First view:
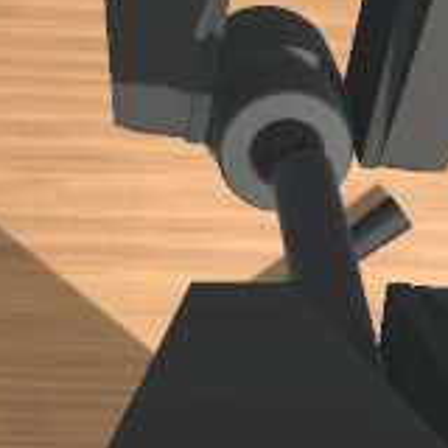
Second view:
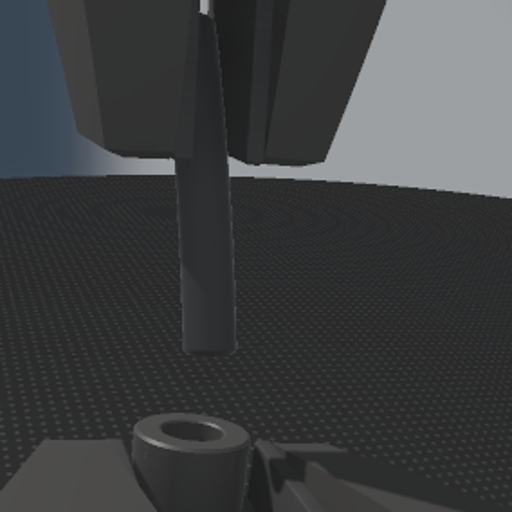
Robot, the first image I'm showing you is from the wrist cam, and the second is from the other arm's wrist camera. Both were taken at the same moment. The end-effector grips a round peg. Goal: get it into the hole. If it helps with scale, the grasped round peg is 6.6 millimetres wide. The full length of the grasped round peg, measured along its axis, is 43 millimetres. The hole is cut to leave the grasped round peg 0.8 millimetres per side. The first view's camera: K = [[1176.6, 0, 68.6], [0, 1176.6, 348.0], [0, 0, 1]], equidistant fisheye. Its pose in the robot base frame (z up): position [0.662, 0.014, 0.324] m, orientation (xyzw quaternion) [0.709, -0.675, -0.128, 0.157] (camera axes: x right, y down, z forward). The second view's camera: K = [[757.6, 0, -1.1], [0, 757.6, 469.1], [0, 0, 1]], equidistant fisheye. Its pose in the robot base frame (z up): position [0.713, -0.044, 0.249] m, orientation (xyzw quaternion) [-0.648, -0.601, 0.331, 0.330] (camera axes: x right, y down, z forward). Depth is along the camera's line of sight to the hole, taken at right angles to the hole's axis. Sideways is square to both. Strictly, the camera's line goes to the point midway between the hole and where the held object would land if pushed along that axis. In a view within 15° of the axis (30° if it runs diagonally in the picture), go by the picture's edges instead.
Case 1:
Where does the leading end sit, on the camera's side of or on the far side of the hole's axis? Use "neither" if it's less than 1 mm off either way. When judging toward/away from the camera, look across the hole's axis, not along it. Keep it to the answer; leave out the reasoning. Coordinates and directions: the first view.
camera's side

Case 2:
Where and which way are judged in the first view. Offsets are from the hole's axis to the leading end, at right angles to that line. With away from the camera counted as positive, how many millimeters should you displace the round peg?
3.2 mm

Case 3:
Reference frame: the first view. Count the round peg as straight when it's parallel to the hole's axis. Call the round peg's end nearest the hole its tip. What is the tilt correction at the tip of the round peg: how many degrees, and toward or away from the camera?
11° away from the camera

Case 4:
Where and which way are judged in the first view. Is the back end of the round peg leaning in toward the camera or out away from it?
away
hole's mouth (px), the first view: [286, 153]
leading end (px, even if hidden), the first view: [301, 170]
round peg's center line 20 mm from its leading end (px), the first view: [332, 310]
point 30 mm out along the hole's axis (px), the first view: [327, 302]
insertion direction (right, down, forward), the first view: [0.03, -0.58, 0.81]
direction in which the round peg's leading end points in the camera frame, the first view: [0.00, -0.73, 0.68]
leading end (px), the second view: [209, 354]
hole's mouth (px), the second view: [192, 429]
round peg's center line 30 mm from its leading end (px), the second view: [197, 113]
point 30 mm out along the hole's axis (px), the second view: [208, 194]
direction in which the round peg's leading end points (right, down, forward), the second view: [0.04, 0.98, 0.18]
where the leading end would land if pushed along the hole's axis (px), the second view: [202, 438]
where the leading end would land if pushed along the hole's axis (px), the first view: [288, 126]

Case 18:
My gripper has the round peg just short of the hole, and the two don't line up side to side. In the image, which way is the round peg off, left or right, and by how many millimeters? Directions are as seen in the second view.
Right, 1.3 mm

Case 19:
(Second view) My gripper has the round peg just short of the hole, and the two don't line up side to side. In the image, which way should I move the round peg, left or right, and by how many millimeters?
Left, 1.3 mm

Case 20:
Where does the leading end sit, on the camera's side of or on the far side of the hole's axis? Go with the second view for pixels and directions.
camera's side
